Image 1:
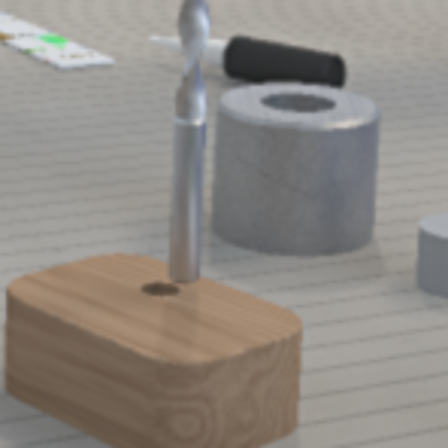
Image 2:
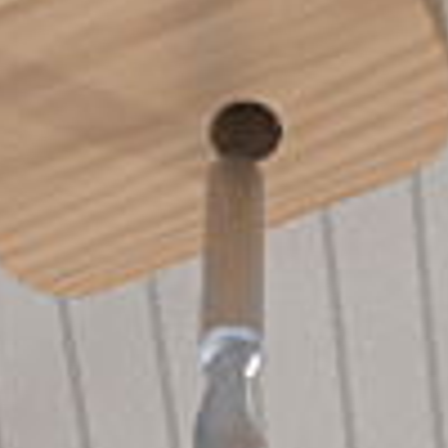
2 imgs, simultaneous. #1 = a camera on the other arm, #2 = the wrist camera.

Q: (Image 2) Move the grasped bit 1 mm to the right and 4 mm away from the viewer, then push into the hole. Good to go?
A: Not yet. That move goes the wrong way. Shift the grasped bit 1 mm to the right and 4 mm toward the viewer. Then push it straight in.
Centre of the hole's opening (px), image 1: (160, 289)
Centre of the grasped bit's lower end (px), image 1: (183, 279)
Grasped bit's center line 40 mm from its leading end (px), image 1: (192, 59)
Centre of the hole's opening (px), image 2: (245, 132)
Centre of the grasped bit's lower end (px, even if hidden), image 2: (235, 177)
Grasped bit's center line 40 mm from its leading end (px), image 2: (229, 436)
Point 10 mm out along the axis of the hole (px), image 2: (244, 185)
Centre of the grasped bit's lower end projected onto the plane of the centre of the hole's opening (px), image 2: (235, 168)
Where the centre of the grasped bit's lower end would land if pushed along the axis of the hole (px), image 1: (183, 289)
